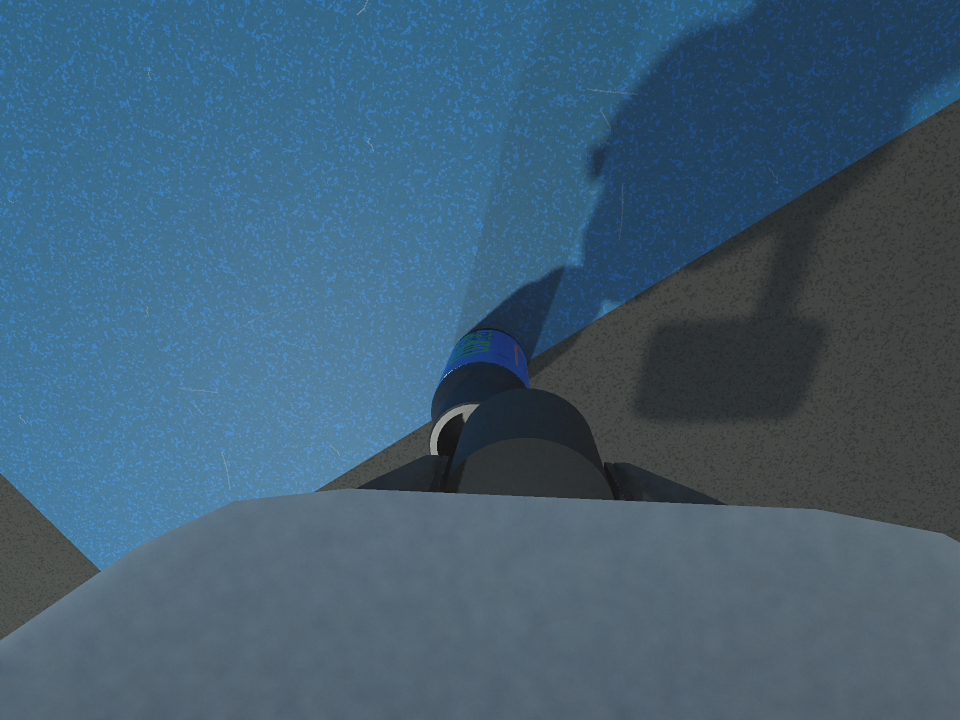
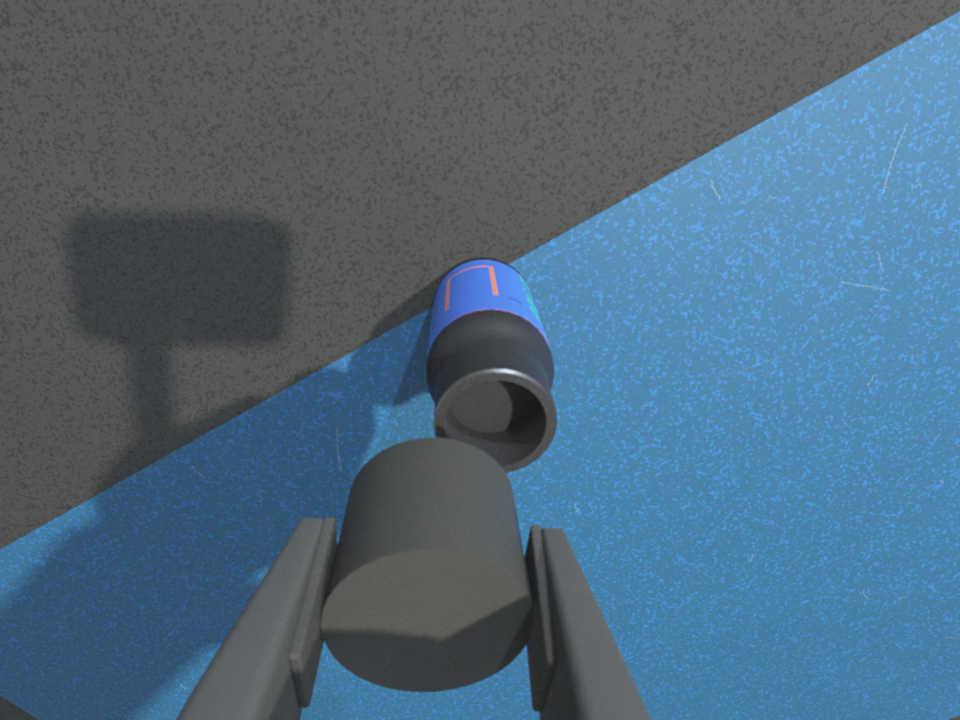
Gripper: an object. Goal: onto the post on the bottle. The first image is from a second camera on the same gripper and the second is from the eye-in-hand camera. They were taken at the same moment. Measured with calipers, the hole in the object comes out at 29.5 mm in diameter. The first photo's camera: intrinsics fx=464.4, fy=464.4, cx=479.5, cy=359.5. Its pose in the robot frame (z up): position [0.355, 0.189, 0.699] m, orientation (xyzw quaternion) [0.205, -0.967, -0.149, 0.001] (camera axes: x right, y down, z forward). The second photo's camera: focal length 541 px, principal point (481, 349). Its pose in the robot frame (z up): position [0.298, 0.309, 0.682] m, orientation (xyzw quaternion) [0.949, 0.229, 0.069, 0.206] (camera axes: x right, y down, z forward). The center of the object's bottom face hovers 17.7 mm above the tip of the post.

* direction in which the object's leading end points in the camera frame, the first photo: [0.09, -0.27, 0.96]
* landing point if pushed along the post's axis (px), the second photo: (435, 453)
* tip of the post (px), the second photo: (495, 425)
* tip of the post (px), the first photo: (476, 447)
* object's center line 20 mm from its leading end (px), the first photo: (526, 494)
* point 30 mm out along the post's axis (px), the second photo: (505, 515)
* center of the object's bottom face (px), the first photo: (525, 451)
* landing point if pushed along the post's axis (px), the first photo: (523, 422)
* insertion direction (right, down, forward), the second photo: [-0.04, -0.42, 0.91]

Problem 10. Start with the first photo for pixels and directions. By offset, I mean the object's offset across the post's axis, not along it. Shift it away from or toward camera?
Away
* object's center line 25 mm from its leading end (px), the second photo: (429, 608)
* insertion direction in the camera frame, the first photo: [0.06, -0.29, 0.96]
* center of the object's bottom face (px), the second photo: (432, 504)
